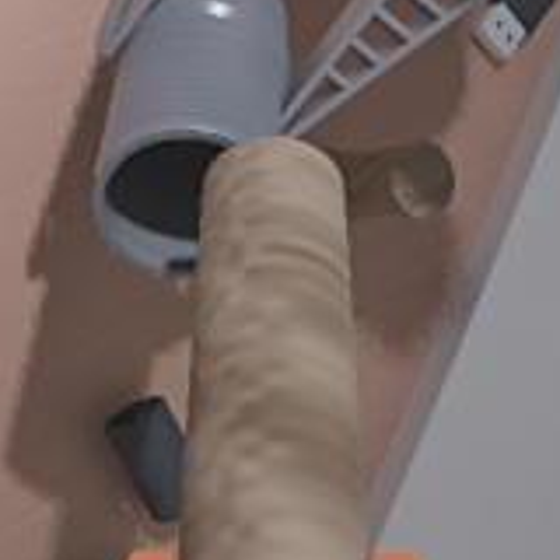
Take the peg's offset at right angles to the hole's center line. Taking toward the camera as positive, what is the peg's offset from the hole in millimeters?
7 mm
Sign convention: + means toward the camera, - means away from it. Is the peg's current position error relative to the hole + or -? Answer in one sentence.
The error is +.
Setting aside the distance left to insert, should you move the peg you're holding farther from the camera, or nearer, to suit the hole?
Farther
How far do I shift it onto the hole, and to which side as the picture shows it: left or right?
12 mm to the left
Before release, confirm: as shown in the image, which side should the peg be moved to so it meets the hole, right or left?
Left
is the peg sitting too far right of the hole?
yes
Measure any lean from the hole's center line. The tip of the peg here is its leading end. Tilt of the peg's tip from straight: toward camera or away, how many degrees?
Toward, 3°
